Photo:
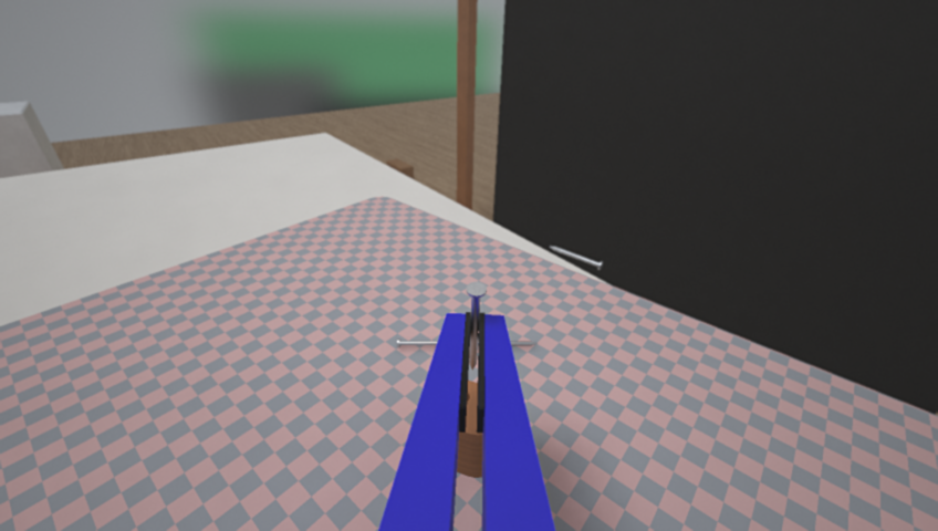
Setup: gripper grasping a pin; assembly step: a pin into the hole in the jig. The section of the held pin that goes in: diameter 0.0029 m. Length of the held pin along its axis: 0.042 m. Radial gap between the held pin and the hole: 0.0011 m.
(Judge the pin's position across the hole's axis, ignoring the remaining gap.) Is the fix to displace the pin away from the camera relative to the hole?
No
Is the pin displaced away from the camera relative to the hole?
Yes
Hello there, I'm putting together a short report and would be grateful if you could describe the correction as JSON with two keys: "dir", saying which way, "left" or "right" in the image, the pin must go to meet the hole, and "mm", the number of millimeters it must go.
{"dir": "left", "mm": 3}
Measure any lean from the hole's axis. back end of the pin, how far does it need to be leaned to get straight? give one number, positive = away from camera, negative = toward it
+9°
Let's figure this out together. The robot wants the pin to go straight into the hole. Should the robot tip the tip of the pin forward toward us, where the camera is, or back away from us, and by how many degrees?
Forward toward us, 9 degrees.
